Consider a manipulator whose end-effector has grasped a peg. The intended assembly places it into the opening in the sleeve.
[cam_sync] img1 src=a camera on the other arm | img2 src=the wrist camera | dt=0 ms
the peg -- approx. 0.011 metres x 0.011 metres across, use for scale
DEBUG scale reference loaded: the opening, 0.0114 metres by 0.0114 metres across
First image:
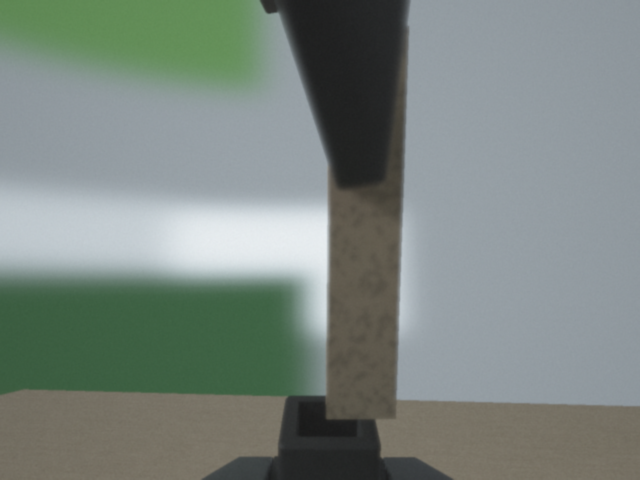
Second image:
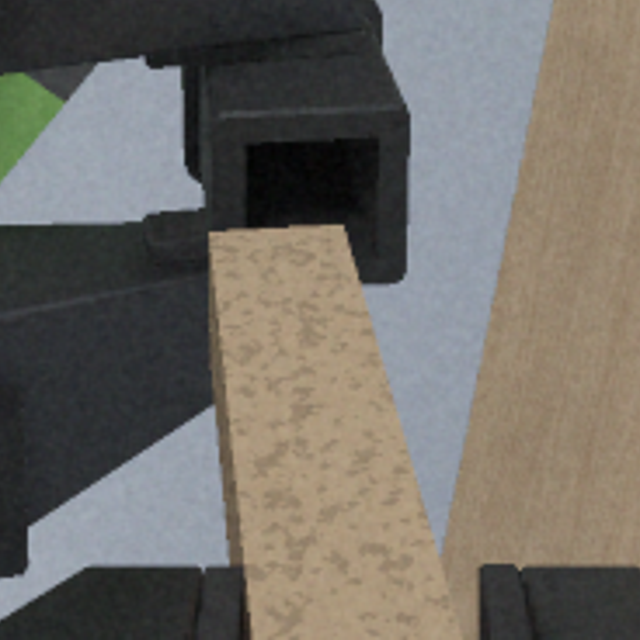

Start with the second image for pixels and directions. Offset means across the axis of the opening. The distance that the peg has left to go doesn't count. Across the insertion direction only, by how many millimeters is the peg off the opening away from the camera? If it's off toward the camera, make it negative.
+4.2 mm
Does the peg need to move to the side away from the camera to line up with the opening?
No
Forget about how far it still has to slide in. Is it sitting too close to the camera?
No
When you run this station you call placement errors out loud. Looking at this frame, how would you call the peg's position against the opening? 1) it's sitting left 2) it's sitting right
1
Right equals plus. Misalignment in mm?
-4.4 mm
